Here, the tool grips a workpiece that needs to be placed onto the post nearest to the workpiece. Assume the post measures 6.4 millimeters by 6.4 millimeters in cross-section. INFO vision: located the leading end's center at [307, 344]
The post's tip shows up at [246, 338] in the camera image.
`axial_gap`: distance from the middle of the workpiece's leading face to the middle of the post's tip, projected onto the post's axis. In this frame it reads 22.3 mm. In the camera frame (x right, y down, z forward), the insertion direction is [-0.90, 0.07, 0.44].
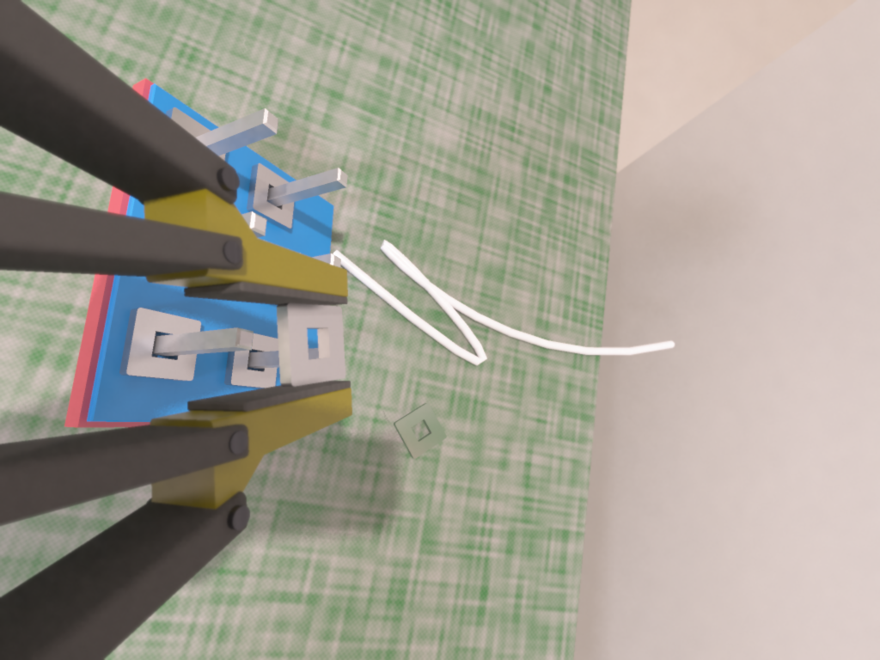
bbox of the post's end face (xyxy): [239, 330, 253, 347]
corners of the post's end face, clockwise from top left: [241, 330], [253, 333], [251, 347], [239, 344]
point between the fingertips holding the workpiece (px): [326, 343]
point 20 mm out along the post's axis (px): [291, 334]
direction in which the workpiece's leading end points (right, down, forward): [-0.90, 0.07, 0.44]
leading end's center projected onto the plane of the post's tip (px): [257, 347]

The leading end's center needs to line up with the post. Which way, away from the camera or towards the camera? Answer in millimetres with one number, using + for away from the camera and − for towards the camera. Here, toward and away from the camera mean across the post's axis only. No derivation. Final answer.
-4.0

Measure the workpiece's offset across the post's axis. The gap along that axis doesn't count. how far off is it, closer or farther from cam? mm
farther, 4.0 mm

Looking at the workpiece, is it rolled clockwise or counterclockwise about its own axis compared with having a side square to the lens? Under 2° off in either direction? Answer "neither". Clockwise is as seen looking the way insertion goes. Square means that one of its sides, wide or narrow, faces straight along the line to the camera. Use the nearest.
neither

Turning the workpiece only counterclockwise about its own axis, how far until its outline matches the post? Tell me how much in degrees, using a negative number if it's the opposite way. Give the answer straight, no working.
-11
